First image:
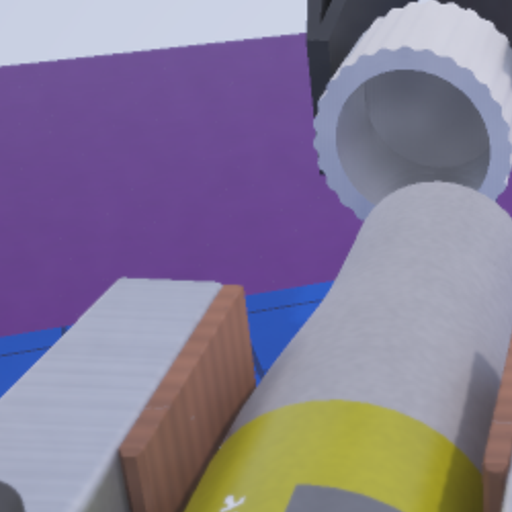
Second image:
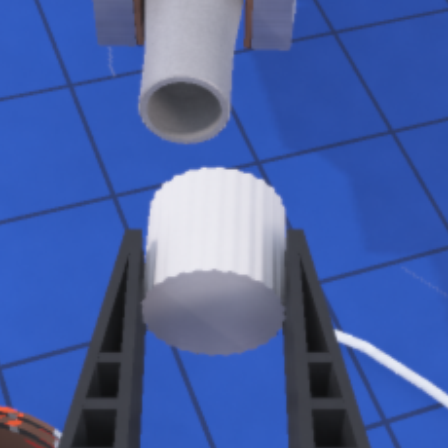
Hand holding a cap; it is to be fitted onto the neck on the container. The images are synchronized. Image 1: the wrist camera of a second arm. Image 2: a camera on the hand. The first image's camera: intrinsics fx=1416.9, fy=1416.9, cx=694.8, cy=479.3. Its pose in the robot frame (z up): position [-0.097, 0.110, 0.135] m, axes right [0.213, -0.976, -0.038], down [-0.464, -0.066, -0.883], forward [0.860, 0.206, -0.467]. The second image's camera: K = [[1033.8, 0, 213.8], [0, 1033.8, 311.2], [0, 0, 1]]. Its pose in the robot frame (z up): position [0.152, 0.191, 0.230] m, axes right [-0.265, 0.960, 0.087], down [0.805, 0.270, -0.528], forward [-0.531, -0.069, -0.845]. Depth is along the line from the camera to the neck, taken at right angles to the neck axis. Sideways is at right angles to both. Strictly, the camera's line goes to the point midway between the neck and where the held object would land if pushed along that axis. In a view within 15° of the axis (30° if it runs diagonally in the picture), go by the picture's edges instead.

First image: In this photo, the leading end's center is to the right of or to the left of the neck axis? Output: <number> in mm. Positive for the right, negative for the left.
-7.2

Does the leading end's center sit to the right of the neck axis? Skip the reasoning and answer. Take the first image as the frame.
no
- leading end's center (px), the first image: [413, 146]
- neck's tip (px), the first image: [444, 262]
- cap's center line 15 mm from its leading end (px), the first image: [432, 105]
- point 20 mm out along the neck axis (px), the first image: [470, 186]
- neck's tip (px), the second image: [184, 111]
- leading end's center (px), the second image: [217, 215]
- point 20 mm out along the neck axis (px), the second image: [177, 192]
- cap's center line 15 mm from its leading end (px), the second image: [214, 287]
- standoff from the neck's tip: 26.6 mm
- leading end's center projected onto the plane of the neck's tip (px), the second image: [223, 104]
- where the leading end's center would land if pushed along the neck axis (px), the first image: [369, 241]

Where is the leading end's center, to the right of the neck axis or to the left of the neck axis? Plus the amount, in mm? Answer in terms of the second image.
right, 6.9 mm

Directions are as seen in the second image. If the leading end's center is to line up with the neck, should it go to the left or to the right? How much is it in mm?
left, 6.9 mm

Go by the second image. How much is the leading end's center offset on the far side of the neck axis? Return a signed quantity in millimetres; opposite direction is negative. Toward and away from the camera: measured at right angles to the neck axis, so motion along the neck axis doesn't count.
-2.3

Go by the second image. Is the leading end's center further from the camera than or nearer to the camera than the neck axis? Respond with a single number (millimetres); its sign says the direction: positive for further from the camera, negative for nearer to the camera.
-2.3
